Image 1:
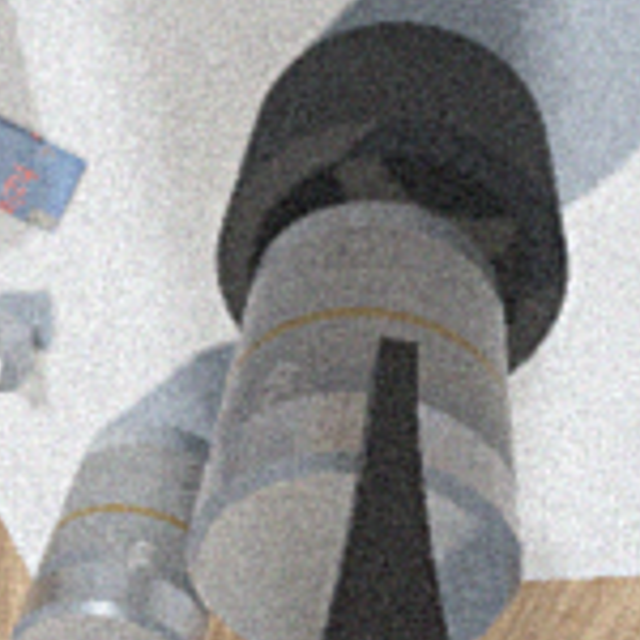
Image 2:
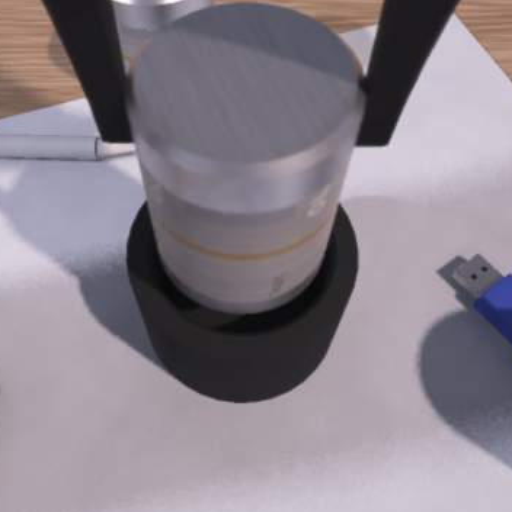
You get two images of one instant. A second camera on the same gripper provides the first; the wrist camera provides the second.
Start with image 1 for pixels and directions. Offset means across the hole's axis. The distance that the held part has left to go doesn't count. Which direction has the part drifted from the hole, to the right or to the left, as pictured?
It has drifted to the left.

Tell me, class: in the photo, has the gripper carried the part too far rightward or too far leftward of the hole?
It has carried it too far leftward.

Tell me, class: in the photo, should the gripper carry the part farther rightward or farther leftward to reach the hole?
It should carry it farther rightward.
